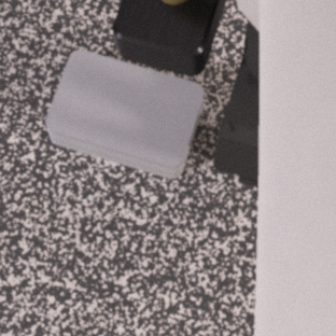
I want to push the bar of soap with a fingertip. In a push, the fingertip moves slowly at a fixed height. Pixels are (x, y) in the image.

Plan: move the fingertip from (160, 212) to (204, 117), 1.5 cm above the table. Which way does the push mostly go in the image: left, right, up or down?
up

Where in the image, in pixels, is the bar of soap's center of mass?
(125, 114)

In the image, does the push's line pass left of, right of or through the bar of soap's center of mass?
Right of it

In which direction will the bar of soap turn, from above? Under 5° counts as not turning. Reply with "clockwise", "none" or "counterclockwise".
counterclockwise
